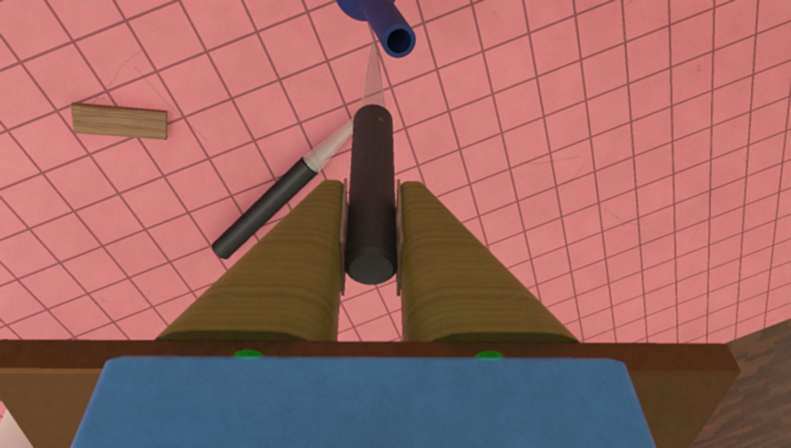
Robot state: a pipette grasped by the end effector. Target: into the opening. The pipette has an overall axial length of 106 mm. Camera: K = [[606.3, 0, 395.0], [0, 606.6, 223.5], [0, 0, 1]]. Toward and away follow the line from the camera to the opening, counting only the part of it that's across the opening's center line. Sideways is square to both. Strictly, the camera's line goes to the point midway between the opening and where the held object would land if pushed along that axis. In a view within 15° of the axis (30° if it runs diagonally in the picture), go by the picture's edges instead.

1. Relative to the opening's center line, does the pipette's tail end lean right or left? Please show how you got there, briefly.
Leading end at (374, 41)
50 mm back along its center line: (373, 121)
If it were straight, that would be at (407, 104)
The difference has a component of 38.3 px left
At about 3.78 px/mm, that's 38.3 / 3.78 = 10.1 mm
Its tail end leans asin(10.1 / 50) = 12° that way, so its leading end points right
=> Left
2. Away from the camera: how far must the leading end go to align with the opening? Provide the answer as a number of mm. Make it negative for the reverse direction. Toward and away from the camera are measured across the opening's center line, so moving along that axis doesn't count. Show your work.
Leading end at (374, 41), opening at (399, 41)
Gap along the axis ≈ 0.3 mm
Pushed straight in, it lands at (373, 41)
Its miss has a component of 13.4 px towards the camera
Scale that way ≈ 2.9 px/mm
Offset = 13.4 / 2.9 = 4.6 mm
=> +4.6
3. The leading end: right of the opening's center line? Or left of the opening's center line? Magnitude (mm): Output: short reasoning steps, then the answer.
Leading end at (374, 41), opening at (399, 41)
Gap along the axis ≈ 0.3 mm
Pushed straight in, it lands at (373, 41)
Its miss has a component of 21.9 px left
Scale that way ≈ 3.05 px/mm
Offset = 21.9 / 3.05 = 7.2 mm
=> Left, 7.2 mm
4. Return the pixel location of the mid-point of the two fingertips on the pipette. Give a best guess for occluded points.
(371, 205)
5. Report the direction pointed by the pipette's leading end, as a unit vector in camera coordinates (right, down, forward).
[-0.02, -0.65, 0.76]
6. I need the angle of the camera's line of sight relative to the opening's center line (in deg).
22°
